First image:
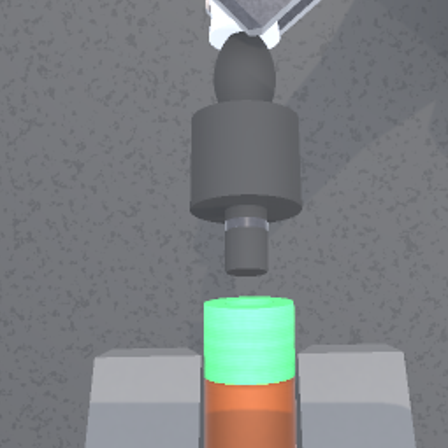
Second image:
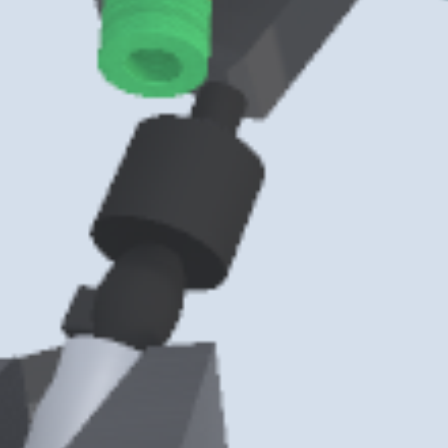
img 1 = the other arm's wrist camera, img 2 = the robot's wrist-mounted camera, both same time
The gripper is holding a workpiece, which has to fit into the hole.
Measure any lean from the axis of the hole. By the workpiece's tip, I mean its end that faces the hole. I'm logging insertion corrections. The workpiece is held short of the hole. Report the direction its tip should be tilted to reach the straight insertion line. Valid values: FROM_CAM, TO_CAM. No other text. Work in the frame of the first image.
FROM_CAM
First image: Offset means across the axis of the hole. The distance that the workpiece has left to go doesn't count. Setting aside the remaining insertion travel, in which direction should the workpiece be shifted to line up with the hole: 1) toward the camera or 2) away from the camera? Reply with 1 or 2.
2
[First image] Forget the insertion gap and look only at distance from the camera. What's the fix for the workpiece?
Move it away from the camera.
